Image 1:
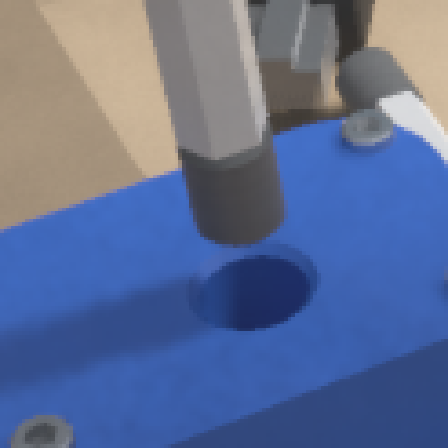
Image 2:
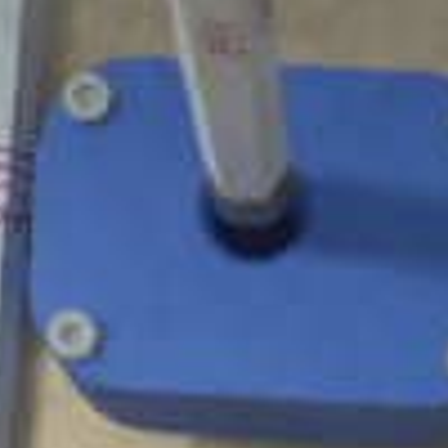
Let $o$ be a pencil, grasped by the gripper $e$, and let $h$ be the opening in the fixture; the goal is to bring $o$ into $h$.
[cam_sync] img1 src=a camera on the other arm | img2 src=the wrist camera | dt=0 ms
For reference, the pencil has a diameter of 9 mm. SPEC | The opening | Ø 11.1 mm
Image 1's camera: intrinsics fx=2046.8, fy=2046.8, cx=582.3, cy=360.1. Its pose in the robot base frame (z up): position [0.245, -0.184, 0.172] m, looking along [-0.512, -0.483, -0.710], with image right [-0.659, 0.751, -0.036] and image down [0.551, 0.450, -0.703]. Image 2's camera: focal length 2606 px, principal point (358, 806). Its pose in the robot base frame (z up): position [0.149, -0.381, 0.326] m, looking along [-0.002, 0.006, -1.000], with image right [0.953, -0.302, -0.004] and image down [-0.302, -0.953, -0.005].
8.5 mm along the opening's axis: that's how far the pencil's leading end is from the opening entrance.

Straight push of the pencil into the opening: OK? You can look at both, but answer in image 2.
Yes. It's lined up and straight, so guide it straight in.
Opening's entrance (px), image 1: (252, 285)
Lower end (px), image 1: (242, 222)
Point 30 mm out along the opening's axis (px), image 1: (202, 42)
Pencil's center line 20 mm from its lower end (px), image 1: (206, 56)
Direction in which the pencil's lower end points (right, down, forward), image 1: [0.04, 0.70, 0.71]
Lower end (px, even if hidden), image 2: (251, 188)
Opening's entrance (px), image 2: (256, 209)
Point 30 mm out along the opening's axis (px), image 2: (243, 139)
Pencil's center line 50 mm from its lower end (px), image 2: (228, 56)
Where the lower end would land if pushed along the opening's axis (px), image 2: (254, 206)
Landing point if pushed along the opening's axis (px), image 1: (255, 286)
